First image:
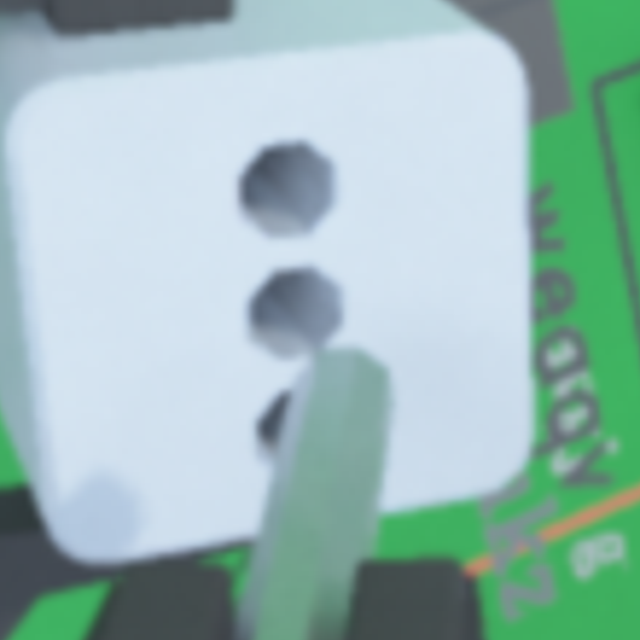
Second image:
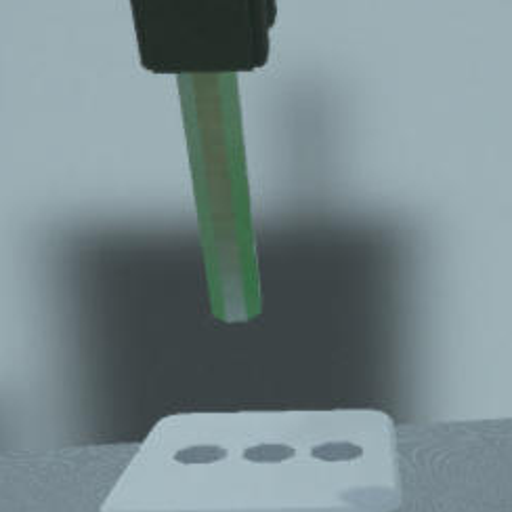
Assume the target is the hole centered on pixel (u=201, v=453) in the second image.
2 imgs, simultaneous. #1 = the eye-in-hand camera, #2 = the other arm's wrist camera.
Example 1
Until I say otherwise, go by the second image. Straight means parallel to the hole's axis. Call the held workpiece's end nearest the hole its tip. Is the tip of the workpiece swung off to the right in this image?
Yes.
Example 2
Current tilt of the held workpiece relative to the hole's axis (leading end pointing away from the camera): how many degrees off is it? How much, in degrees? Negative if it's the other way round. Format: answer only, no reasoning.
21
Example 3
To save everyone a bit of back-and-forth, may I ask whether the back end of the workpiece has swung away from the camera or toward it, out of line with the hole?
Toward
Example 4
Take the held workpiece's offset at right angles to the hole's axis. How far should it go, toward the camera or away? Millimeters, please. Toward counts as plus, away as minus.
-4.2 mm
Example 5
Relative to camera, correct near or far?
Far
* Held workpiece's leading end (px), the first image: (344, 391)
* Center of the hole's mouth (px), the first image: (288, 191)
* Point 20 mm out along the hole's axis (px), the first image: (353, 265)
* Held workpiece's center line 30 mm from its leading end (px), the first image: (310, 571)
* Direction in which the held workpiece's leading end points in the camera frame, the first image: [0.01, -0.41, 0.91]
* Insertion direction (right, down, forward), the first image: [-0.35, -0.37, 0.86]
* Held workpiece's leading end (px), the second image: (237, 308)
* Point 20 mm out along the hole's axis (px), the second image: (190, 337)
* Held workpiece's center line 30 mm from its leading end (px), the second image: (212, 113)
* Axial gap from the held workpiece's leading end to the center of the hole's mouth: 25.1 mm
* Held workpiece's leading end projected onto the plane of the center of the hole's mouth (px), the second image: (248, 458)
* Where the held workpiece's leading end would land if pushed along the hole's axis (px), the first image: (263, 285)
